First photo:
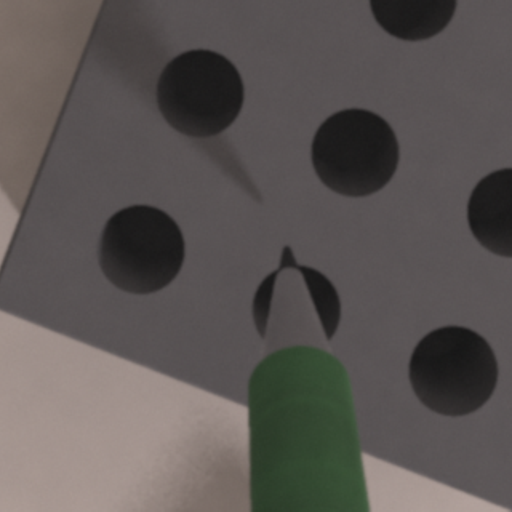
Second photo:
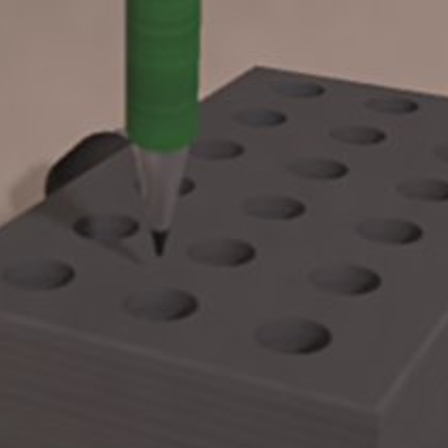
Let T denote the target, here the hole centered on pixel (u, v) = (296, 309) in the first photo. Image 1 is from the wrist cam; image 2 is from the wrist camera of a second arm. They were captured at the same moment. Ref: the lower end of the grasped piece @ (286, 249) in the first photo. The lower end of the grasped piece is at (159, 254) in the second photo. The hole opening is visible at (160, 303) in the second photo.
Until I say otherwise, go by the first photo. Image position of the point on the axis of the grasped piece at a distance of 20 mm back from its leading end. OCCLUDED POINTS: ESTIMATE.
(297, 363)

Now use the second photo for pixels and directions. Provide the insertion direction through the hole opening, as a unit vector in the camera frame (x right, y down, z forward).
[-0.03, 0.97, 0.22]

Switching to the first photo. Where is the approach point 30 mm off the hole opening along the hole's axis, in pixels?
(304, 409)

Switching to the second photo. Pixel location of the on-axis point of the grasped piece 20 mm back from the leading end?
(161, 149)

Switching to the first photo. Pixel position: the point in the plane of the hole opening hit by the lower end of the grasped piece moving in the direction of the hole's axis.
(286, 241)

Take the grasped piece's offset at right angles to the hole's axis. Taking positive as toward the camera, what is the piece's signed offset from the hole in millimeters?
+8.3 mm

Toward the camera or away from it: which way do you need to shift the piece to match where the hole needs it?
Away

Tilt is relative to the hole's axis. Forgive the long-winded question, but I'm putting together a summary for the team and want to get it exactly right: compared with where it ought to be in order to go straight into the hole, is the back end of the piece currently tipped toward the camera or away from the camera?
Away

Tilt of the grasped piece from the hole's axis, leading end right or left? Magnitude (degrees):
0.6° left

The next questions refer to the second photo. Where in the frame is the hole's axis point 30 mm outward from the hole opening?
(164, 103)

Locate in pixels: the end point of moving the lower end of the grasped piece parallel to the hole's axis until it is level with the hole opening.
(158, 278)

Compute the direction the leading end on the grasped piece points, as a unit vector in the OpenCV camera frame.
[-0.03, 0.84, 0.54]

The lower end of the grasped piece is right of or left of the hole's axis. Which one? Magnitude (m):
0.0003 m left
